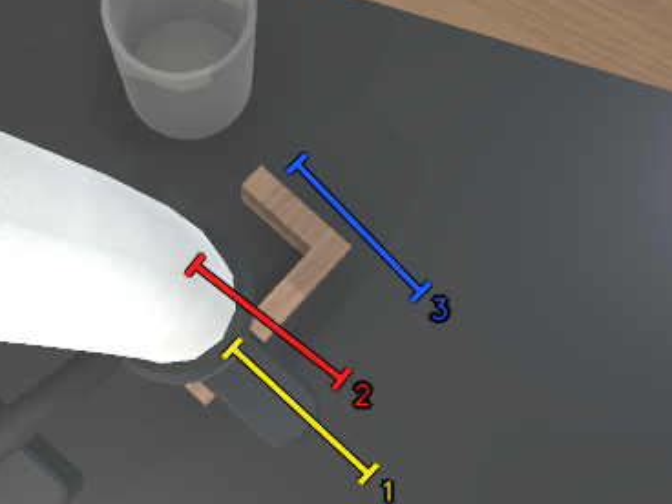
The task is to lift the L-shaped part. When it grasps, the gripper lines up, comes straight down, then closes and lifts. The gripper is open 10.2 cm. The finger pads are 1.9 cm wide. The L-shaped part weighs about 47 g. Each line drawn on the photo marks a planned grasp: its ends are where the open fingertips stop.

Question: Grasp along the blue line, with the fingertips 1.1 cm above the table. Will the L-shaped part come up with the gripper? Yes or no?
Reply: No
